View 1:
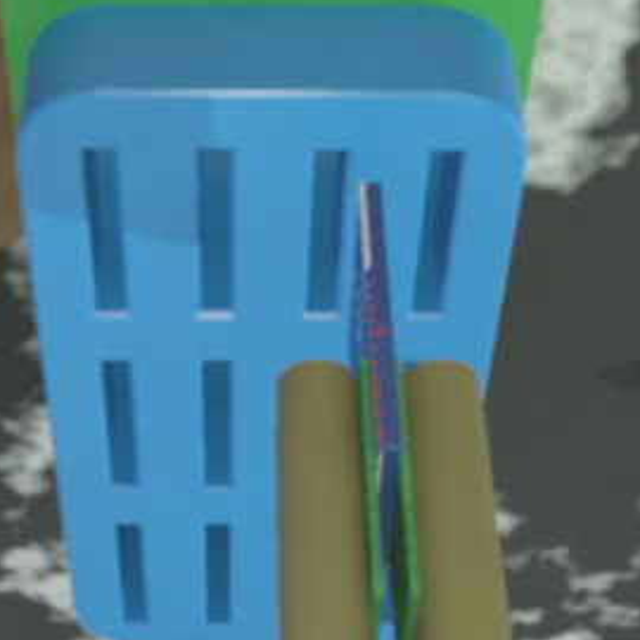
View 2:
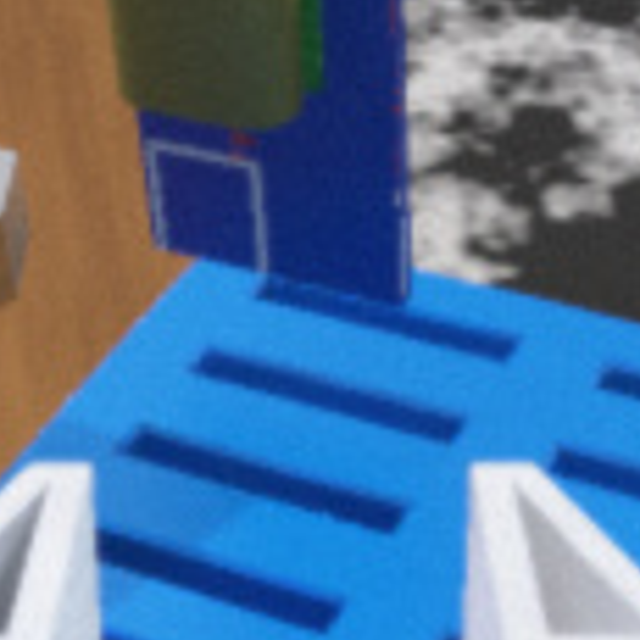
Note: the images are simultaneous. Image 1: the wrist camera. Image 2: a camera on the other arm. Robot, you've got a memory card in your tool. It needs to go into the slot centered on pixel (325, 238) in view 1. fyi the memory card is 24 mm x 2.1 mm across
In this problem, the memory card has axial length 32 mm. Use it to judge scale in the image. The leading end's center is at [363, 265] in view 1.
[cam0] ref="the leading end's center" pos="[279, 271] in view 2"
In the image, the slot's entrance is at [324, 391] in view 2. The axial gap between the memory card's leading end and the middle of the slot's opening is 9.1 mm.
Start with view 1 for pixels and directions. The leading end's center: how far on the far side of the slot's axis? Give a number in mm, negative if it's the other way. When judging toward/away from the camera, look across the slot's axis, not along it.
-5.1

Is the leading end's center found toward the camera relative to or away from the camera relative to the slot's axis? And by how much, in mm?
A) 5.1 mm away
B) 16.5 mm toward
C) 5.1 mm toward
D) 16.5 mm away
C

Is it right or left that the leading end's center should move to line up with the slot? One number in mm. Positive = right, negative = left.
-3.8

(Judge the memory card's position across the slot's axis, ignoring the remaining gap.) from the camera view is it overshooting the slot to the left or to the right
to the right
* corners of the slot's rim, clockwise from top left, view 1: [314, 152], [347, 152], [335, 316], [305, 316]
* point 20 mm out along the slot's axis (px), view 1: [332, 382]
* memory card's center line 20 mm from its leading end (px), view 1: [374, 421]
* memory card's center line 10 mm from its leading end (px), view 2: [272, 174]
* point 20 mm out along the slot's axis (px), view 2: [312, 199]
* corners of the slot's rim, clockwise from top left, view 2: [206, 346], [466, 417], [450, 441], [188, 368]
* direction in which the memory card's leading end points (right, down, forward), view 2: [0.06, 0.72, 0.70]
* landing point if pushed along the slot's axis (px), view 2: [286, 354]
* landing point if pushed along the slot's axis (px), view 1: [359, 203]

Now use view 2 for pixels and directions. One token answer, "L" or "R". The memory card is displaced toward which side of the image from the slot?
L

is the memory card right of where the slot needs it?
no

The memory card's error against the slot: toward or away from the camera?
Away

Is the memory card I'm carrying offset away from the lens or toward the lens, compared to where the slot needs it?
It's offset away from the lens.
